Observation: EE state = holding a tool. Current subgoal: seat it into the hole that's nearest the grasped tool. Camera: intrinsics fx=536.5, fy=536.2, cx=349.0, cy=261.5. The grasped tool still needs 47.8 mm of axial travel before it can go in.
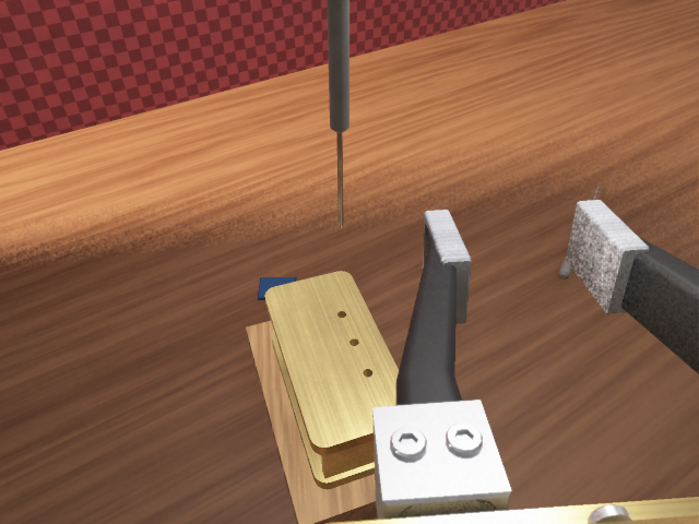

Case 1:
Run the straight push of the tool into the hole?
Yes. It's lined up and straight, so guide it straight in.
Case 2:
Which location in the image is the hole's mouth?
(341, 314)
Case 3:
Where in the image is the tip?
(340, 228)
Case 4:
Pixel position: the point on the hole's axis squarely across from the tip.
(340, 228)
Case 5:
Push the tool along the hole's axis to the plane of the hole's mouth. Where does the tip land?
(341, 314)
